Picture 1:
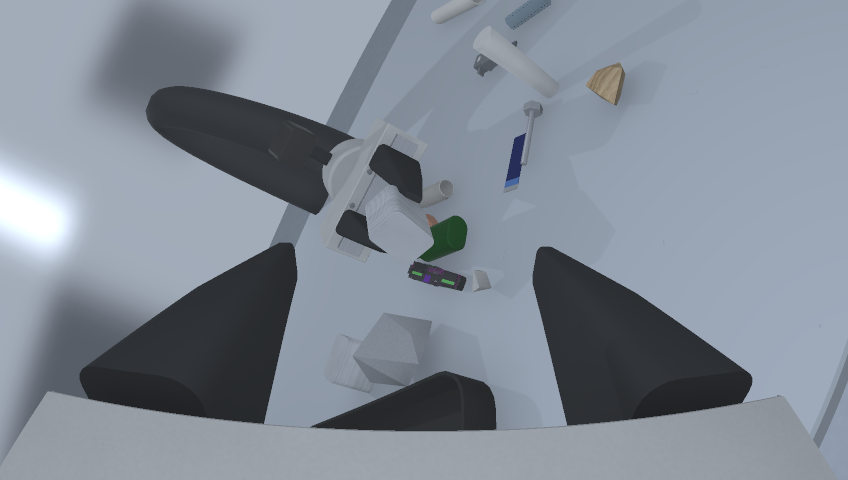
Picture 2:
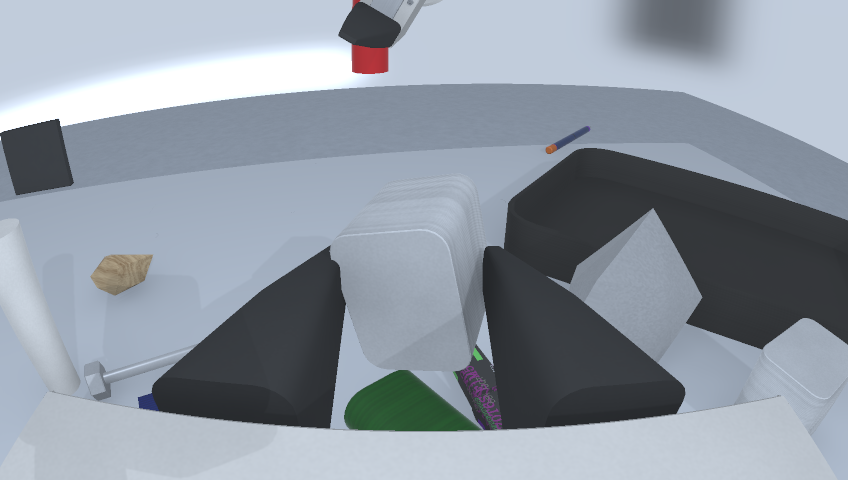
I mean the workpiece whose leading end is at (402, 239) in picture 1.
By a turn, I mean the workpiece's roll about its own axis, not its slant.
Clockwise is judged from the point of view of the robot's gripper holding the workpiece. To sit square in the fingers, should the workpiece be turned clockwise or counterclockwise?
clockwise

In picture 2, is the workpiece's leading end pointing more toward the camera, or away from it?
away

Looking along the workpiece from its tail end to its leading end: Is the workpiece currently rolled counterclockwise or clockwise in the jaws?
counterclockwise

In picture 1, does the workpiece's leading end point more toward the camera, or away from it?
toward
